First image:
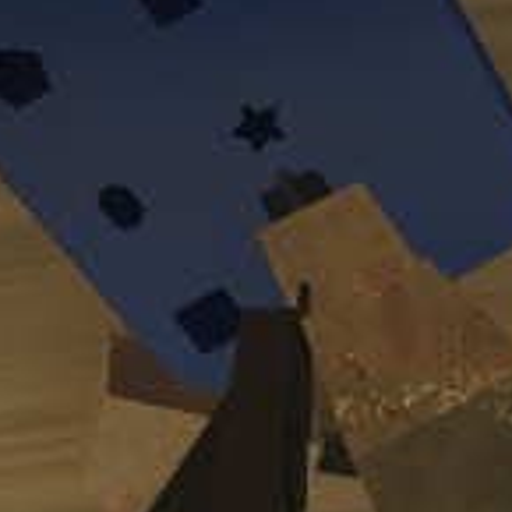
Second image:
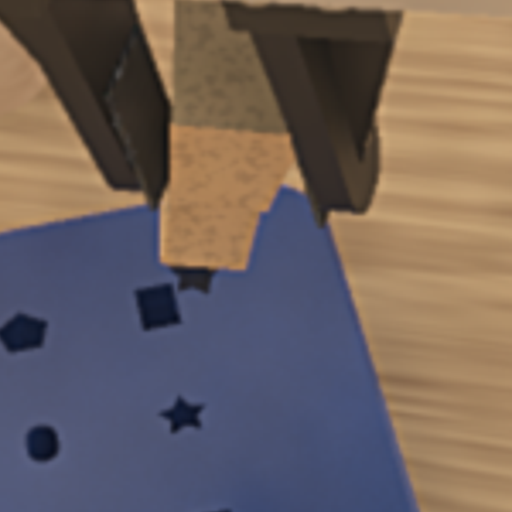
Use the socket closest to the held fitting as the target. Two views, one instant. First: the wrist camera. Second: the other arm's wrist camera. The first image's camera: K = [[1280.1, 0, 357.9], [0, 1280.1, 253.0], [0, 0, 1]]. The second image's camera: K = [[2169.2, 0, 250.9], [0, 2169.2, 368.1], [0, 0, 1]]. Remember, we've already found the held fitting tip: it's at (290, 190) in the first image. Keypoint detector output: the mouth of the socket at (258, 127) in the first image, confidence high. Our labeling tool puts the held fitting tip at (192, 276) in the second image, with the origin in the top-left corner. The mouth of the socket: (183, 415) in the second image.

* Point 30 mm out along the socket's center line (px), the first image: (276, 261)
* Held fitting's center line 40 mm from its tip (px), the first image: (457, 459)
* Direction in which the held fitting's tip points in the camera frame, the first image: [-0.36, -0.55, 0.75]
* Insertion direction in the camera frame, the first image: [-0.12, -0.52, 0.84]
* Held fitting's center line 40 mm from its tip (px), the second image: (235, 83)
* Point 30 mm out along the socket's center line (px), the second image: (161, 267)
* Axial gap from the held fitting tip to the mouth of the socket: 24.0 mm
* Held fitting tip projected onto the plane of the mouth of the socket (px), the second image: (208, 392)
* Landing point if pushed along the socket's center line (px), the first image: (274, 91)

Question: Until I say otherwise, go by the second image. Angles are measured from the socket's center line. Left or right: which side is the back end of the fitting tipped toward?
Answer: Right

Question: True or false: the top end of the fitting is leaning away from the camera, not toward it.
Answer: False

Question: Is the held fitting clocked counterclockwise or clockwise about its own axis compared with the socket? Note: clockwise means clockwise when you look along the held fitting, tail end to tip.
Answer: Clockwise

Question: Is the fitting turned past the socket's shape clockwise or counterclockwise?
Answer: clockwise

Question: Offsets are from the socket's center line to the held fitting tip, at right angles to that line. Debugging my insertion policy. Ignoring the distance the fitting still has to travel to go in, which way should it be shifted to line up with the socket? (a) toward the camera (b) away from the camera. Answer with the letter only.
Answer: a

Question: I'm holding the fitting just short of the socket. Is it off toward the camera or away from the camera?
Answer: It's off away from the camera.

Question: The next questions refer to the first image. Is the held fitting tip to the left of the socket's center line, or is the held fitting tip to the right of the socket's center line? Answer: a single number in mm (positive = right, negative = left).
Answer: +2.4
